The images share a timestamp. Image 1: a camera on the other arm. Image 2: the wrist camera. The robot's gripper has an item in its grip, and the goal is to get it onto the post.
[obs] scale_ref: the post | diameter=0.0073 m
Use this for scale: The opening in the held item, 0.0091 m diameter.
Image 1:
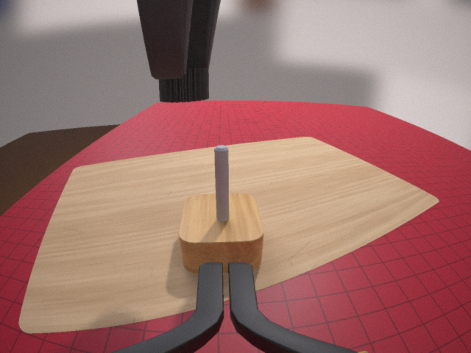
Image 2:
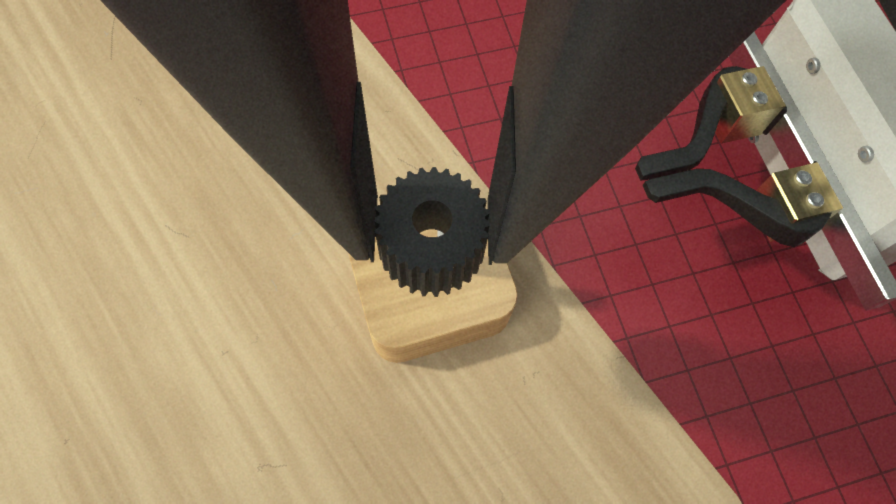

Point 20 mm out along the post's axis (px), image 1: (221, 107)
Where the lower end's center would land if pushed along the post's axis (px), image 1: (186, 140)
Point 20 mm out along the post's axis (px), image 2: (453, 174)
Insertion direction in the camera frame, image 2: [-0.03, 0.37, 0.93]
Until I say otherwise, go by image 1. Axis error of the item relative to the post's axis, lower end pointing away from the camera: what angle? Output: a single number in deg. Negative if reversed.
0
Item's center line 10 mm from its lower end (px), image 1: (183, 80)
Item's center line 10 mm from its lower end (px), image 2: (432, 229)
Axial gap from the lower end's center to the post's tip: 23.2 mm
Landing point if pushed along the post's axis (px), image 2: (431, 277)
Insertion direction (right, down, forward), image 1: [-0.01, 0.92, 0.40]
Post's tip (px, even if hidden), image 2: (451, 207)
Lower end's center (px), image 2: (431, 246)
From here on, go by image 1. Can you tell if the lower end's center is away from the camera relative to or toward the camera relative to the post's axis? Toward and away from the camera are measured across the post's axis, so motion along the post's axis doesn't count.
Away
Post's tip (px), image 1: (221, 146)
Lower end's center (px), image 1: (184, 99)
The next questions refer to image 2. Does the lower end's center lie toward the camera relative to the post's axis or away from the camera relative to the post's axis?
Toward
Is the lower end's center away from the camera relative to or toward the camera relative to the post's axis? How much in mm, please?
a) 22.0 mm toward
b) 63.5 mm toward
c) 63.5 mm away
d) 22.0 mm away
a
